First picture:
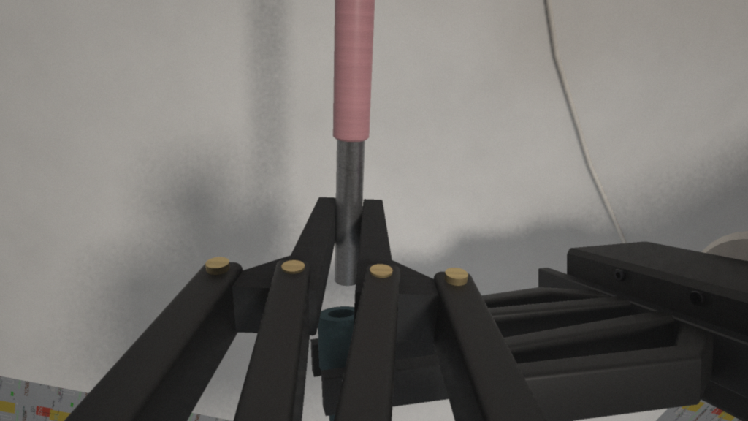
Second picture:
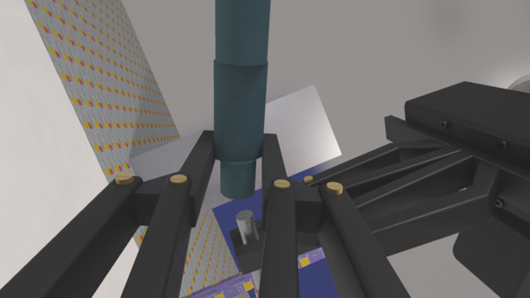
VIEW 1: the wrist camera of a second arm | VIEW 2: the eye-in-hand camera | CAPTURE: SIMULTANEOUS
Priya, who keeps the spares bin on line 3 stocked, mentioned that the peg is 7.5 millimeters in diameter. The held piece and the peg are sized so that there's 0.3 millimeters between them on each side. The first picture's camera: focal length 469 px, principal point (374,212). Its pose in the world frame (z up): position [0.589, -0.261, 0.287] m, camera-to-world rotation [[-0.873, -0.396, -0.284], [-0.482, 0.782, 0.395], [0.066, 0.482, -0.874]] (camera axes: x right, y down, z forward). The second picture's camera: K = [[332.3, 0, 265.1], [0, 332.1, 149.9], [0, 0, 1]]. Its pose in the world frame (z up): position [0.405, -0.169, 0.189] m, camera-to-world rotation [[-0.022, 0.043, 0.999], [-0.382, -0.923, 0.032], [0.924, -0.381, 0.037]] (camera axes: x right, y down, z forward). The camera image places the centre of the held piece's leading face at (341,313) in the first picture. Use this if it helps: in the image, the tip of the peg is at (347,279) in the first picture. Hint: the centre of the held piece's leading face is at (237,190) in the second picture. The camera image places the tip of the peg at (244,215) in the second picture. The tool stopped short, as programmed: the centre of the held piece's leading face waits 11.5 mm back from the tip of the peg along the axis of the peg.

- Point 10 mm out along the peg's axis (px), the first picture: (346,308)
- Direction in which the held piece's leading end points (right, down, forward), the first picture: [-0.03, -0.99, -0.11]
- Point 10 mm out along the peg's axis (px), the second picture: (238,195)
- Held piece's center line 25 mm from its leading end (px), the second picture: (239,135)
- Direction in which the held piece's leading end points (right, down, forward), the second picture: [-0.06, 0.91, 0.41]
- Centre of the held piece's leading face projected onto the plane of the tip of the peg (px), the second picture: (243,213)
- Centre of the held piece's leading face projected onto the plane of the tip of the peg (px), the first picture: (342,279)
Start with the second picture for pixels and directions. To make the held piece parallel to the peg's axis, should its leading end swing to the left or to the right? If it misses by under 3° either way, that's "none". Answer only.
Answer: Right
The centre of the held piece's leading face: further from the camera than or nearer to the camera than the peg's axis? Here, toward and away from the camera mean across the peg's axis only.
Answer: Further
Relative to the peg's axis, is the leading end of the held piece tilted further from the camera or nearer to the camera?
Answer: Further
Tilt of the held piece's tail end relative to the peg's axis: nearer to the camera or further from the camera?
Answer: Nearer
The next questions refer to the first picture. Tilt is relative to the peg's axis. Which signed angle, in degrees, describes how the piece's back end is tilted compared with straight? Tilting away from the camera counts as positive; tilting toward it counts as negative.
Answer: -15°
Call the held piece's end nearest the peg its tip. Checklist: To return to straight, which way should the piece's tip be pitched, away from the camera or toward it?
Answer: The tip should be pitched 15° toward the camera.
